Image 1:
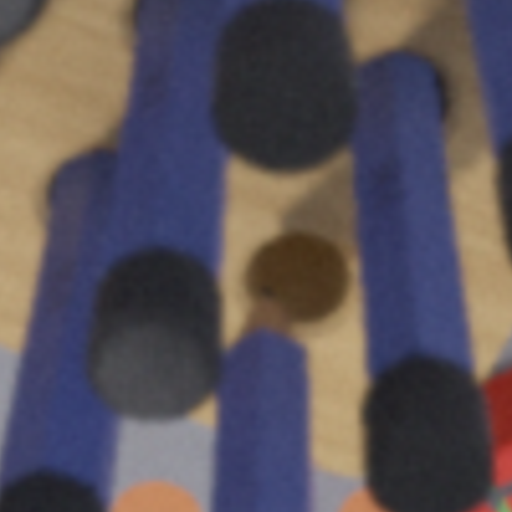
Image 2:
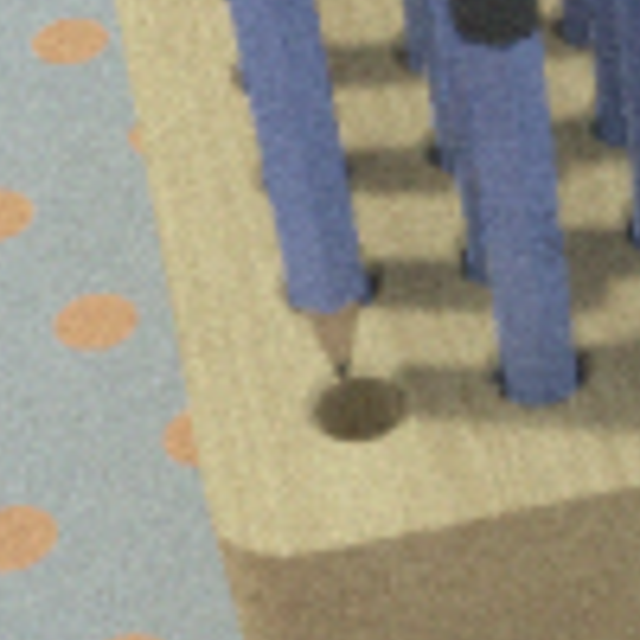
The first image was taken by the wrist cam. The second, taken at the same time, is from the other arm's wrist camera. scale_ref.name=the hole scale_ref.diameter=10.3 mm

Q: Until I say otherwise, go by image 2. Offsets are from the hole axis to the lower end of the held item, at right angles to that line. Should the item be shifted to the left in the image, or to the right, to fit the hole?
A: It should be shifted to the right.
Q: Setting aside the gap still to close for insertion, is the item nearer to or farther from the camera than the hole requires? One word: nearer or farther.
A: farther
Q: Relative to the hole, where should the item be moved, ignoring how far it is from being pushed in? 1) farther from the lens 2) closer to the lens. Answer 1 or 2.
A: 2
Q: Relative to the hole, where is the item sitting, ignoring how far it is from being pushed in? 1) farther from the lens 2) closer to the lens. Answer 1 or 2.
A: 1
